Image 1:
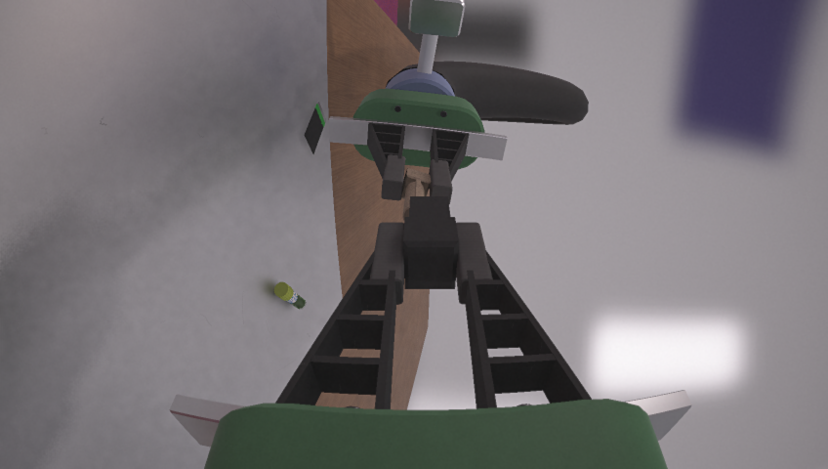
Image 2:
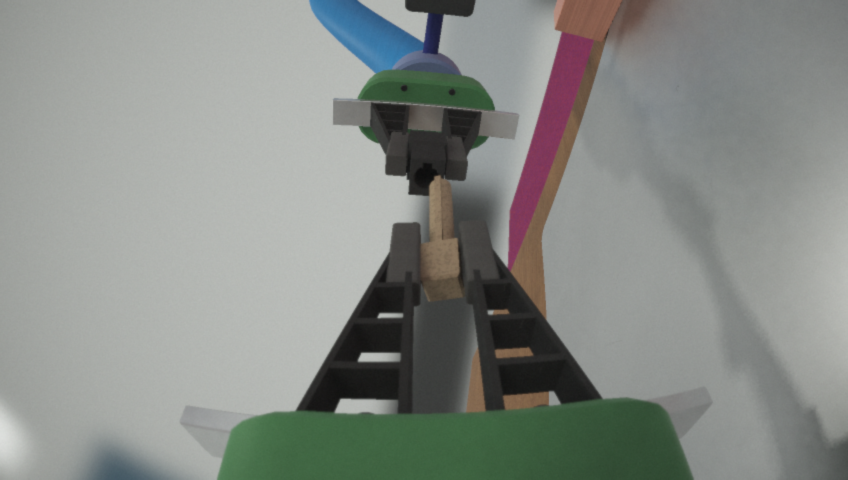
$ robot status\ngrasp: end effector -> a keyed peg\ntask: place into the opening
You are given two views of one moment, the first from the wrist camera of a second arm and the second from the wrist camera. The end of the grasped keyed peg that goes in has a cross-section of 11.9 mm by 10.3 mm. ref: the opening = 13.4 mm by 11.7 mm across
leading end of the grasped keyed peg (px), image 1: [413, 216]
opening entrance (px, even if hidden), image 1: [428, 215]
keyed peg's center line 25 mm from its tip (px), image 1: [414, 199]
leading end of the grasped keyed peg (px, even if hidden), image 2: [440, 186]
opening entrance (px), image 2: [426, 178]
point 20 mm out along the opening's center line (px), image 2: [426, 198]
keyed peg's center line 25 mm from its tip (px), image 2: [441, 222]
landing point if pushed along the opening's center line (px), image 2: [440, 183]
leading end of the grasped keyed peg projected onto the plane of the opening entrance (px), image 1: [413, 220]
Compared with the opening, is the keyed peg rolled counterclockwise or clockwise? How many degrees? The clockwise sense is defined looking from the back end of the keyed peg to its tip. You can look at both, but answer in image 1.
counterclockwise, 18°
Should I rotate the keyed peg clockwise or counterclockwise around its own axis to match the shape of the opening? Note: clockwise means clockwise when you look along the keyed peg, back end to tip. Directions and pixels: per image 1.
clockwise
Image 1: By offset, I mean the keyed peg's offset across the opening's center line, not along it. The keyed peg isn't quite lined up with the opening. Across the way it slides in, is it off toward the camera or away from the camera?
away
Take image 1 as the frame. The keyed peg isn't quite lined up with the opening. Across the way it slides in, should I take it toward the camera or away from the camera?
toward
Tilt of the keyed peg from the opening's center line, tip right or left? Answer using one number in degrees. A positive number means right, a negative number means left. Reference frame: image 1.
0
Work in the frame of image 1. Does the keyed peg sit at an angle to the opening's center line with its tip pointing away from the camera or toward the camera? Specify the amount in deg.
toward, 11°
